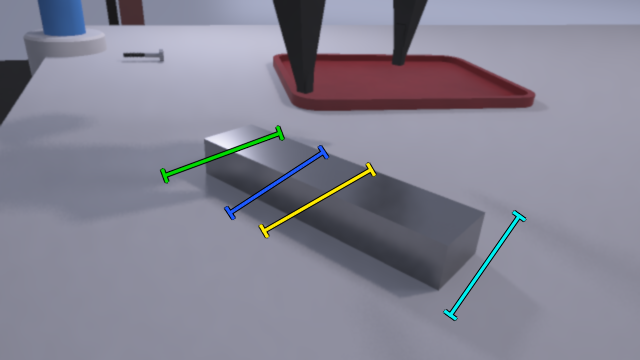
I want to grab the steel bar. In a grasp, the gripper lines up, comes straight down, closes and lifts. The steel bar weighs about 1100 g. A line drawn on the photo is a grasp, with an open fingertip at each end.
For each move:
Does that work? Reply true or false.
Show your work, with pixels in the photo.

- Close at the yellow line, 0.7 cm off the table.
Open fingertips: (263, 231) and (371, 169)
Way in: clear.
The fingers overlap it by 1.6 cm from their tips.
Width at the pads: 3.7 cm
Once gripped, the pads press on it head-on.
Weight: about 1100 g
Center of mass: (325, 189), 0.0 cm horizontally from the middle of where it's gripped
The pads can hold that.
Answer: true
